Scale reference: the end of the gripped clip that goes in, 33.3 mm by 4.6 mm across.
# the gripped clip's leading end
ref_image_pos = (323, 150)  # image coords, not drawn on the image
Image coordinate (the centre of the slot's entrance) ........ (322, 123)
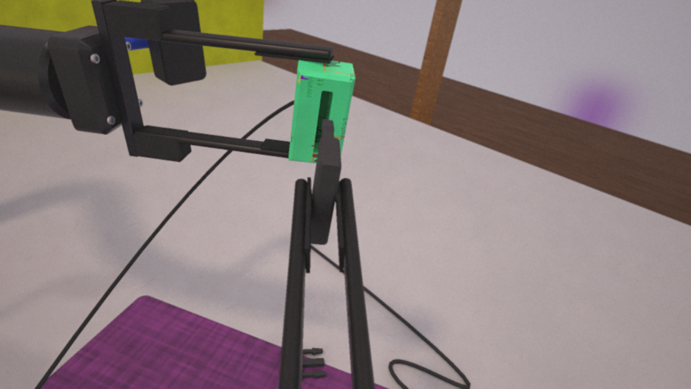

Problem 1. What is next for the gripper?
It's lined up and straight, so slide it straight in.
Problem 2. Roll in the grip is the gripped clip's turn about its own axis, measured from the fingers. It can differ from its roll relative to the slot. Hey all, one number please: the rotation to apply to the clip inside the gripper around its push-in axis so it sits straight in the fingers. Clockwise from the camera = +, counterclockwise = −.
-9°
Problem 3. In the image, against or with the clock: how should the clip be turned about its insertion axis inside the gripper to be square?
against the clock
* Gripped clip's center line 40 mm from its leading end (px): (323, 202)
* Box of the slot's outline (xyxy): [312, 90, 333, 154]
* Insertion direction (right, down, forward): [-0.05, -0.57, 0.82]
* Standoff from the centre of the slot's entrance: 28.3 mm
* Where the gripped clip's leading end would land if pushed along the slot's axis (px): (322, 123)
